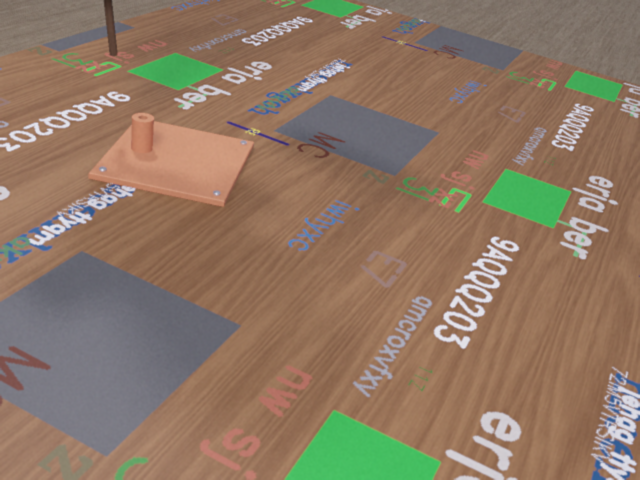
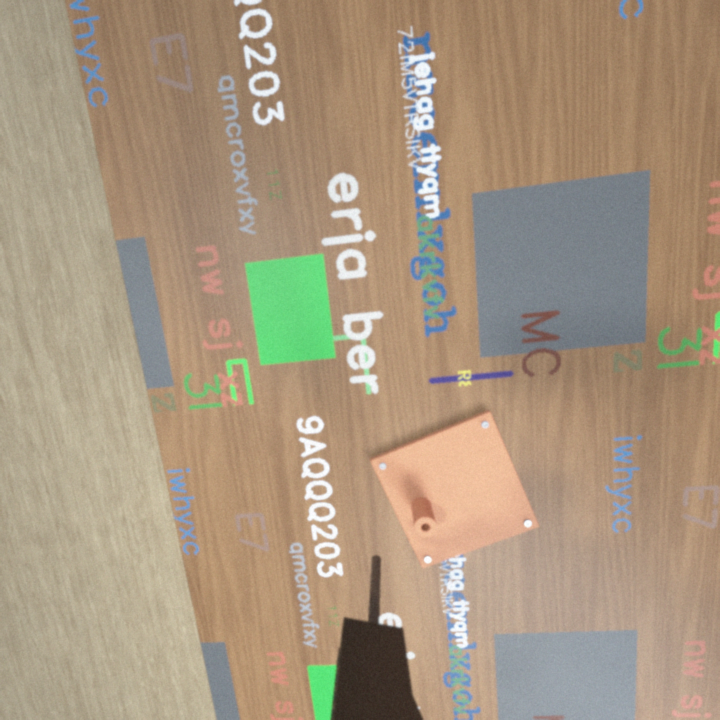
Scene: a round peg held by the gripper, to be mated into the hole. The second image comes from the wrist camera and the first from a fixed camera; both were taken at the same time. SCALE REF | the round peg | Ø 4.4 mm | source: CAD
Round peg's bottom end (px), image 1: [113, 54]
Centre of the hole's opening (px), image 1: [143, 117]
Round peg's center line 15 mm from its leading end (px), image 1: [110, 28]
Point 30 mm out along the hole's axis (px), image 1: [145, 65]
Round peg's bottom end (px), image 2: [376, 558]
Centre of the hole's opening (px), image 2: [425, 527]
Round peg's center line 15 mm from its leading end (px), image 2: [375, 590]
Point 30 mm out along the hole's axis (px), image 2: [434, 572]
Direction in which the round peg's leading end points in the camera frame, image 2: [0.09, -0.29, 0.95]
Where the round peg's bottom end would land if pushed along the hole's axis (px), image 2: [376, 520]
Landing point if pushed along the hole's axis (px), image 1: [112, 100]
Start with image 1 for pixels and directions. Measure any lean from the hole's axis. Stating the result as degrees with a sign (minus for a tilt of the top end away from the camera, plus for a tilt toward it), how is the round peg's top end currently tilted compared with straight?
+4°
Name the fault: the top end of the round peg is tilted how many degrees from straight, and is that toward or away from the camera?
4 degrees toward the camera
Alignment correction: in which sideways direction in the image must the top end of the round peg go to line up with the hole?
Right
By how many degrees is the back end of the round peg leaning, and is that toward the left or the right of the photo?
6°, toward the left.
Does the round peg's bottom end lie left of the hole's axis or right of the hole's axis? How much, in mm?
16.4 mm left
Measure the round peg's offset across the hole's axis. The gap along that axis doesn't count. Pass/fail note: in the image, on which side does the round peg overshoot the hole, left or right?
Left
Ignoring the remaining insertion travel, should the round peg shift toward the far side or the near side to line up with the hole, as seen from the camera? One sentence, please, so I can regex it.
It should shift toward the near side.
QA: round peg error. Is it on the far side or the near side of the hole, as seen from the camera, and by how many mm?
Far side, 19.8 mm
